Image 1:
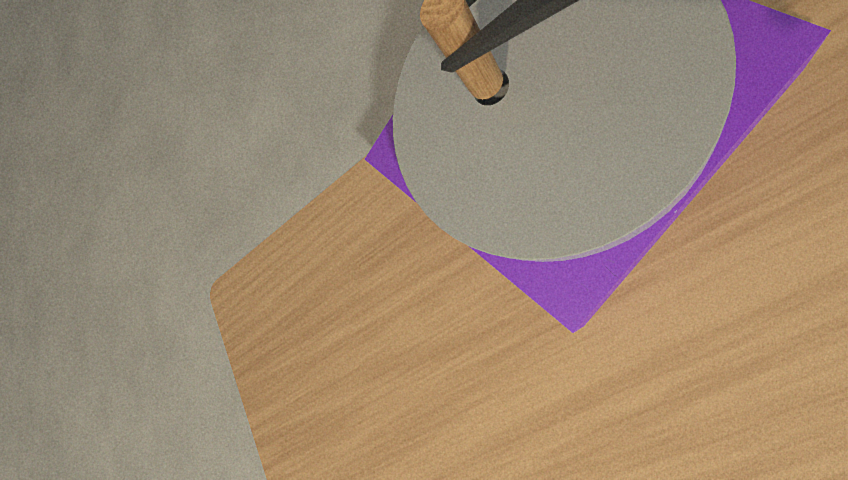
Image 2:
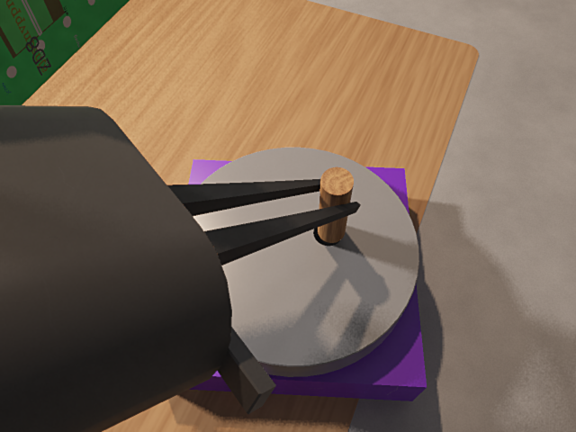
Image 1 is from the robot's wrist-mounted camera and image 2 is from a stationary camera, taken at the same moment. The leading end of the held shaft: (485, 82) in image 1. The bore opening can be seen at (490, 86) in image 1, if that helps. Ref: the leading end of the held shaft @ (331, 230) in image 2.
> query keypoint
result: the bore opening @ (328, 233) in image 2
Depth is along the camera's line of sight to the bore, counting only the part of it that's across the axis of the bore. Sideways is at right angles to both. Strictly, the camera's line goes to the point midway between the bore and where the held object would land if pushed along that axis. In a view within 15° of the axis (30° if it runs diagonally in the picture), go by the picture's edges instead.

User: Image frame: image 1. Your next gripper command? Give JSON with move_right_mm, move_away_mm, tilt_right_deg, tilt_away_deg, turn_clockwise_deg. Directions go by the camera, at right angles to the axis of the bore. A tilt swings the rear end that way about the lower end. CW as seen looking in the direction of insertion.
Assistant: {"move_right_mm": 0.4, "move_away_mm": -1.5, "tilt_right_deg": -5, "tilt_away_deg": 0, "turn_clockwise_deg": 0}
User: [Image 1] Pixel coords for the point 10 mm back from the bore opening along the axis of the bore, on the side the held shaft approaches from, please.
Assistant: (482, 76)
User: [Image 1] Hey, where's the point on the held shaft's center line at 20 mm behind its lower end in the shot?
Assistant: (470, 57)
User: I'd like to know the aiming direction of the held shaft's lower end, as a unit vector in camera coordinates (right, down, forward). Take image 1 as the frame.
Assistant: [0.40, 0.13, 0.91]
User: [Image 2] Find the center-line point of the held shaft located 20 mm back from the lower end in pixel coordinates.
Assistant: (333, 212)
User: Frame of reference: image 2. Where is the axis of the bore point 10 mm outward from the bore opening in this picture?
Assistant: (329, 223)
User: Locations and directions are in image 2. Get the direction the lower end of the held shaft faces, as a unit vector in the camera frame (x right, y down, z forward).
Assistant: [0.03, 0.47, 0.88]
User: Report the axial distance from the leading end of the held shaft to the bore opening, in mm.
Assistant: 3
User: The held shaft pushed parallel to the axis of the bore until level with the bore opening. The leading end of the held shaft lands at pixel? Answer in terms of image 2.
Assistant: (330, 233)
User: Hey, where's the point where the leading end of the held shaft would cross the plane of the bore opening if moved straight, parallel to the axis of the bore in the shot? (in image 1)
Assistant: (487, 85)
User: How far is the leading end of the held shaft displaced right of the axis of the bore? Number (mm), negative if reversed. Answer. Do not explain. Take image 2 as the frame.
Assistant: 2
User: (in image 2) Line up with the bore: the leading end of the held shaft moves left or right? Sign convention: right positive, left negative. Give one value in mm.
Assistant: -2
